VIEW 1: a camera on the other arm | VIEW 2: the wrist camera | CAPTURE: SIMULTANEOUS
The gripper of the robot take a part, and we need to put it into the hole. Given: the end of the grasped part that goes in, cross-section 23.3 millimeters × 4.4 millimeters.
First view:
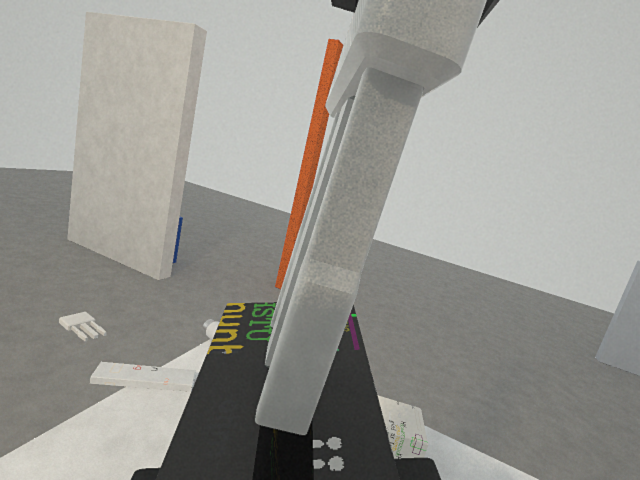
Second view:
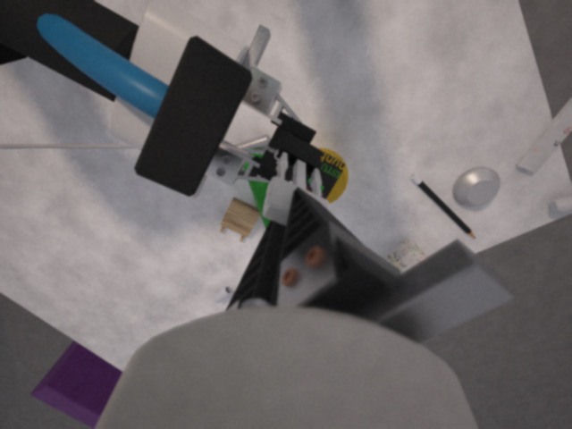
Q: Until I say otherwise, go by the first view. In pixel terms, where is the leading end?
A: (284, 363)
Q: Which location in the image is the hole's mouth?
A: (287, 400)
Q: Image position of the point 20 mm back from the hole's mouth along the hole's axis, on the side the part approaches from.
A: (281, 230)
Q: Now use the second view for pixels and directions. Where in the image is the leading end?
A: (299, 164)
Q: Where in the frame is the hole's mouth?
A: (298, 163)
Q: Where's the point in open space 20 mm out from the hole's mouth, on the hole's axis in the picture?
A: (298, 167)
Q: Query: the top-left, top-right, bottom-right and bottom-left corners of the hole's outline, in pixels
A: (280, 147), (321, 169), (316, 178), (276, 157)
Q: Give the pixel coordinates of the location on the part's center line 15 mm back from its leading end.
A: (299, 178)
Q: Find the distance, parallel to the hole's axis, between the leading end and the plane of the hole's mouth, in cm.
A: 0.5 cm
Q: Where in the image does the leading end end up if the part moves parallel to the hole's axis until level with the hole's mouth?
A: (299, 163)
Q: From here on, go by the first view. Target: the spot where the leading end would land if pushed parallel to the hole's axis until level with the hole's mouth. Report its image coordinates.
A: (286, 397)
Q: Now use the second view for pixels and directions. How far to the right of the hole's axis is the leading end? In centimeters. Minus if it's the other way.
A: 0.0
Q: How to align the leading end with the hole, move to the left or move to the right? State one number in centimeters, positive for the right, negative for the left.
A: 0.0
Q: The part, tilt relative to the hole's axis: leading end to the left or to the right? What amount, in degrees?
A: 1 degree right
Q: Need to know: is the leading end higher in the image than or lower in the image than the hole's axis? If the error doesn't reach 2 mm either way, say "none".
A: none
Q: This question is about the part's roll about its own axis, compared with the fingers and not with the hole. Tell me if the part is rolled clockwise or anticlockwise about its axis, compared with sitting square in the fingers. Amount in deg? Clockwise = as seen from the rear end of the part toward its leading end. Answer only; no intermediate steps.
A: 11 degrees anticlockwise
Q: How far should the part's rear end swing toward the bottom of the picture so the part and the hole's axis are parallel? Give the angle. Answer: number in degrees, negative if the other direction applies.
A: -20
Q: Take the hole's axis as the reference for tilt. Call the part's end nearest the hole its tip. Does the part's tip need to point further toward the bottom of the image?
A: Yes
